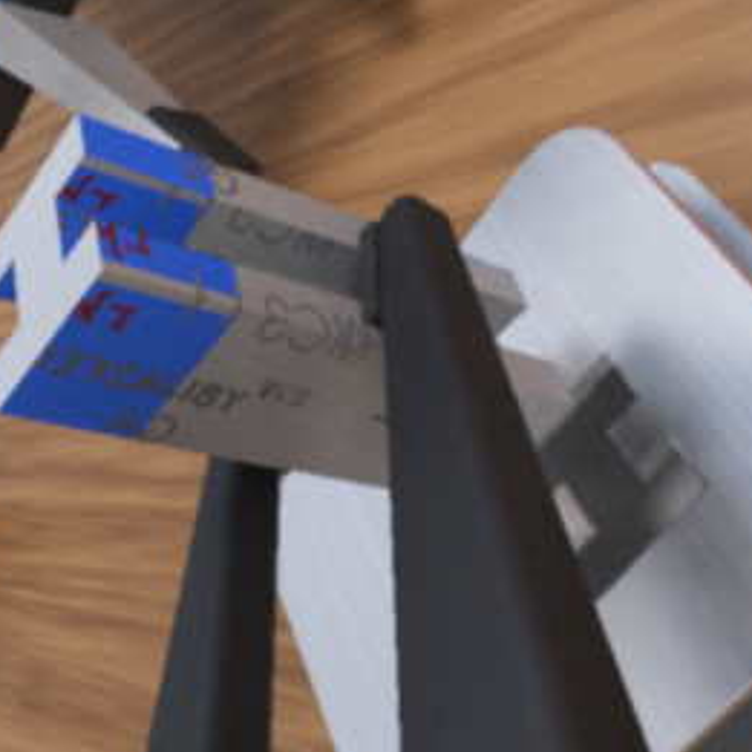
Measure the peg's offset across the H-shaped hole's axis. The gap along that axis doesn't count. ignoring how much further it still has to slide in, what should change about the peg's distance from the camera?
make it closer
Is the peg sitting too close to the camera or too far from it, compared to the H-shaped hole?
Too far
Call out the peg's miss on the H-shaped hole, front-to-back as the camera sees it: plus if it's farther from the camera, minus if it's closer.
+8 mm
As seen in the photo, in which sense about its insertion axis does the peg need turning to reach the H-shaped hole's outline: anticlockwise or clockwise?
anticlockwise
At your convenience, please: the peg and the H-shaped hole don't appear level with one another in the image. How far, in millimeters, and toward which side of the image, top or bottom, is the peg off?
Toward the top, 7 mm
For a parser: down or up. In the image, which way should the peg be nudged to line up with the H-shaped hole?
down
